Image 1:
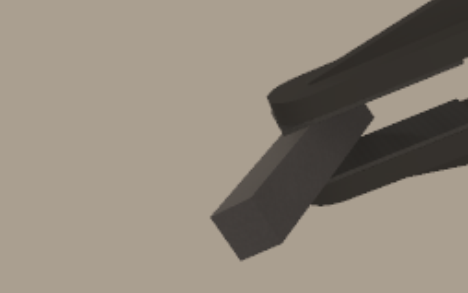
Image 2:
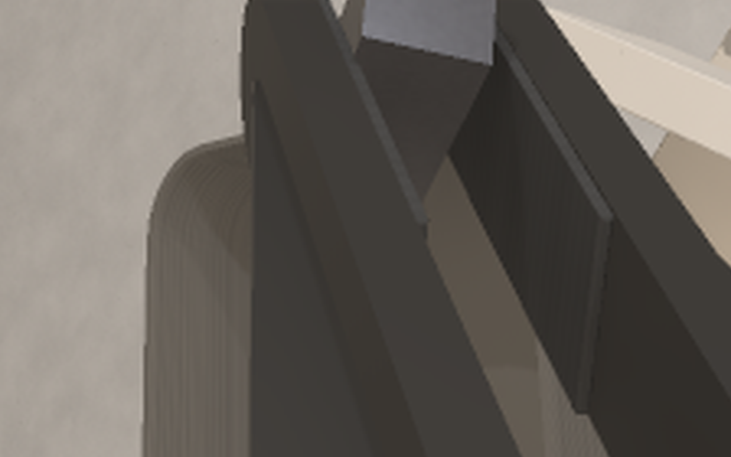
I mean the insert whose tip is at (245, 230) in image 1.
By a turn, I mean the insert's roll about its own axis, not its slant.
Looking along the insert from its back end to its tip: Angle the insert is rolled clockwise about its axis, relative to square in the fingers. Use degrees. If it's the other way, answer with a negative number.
+15

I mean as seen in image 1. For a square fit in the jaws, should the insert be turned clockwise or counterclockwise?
clockwise

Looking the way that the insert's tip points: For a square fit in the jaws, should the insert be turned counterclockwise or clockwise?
counterclockwise
